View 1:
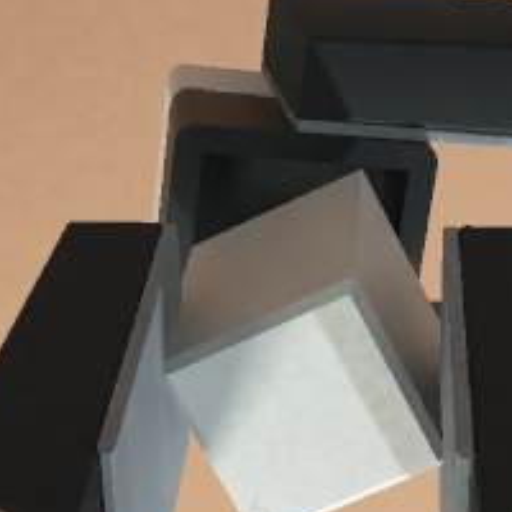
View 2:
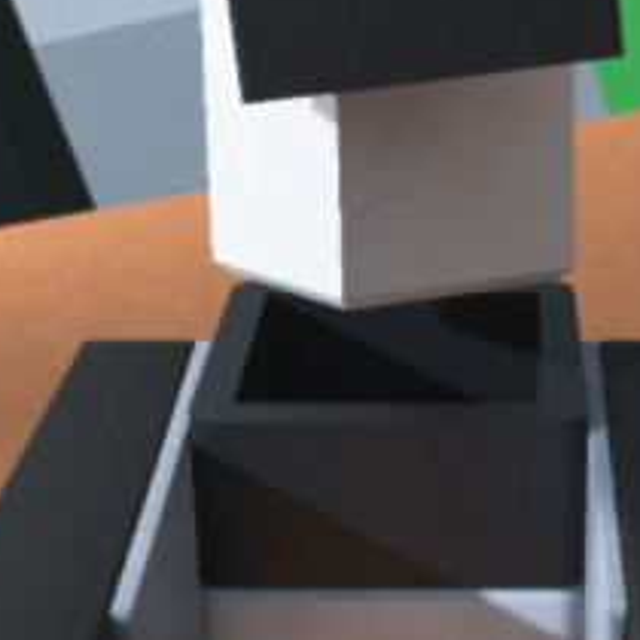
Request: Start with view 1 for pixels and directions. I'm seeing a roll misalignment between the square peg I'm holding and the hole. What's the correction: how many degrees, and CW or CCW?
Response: 34° CW

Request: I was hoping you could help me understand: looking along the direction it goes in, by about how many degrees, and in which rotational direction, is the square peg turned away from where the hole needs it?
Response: 34° counterclockwise

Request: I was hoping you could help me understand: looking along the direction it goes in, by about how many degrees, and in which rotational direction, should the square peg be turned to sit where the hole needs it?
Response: 34° clockwise

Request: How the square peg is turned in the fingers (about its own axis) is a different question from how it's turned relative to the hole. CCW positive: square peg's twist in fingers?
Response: +26°

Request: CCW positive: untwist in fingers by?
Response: -26°

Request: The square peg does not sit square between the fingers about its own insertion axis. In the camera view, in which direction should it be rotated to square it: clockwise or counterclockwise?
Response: Clockwise

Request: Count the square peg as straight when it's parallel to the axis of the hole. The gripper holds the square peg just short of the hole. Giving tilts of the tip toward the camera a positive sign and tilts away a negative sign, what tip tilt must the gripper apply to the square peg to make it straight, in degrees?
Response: +3°

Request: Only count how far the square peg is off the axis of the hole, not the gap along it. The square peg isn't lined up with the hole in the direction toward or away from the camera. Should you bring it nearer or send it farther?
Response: Nearer

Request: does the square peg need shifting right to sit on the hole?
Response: no

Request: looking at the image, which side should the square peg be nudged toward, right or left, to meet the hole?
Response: left

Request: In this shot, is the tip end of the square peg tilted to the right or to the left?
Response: It's tilted to the right.
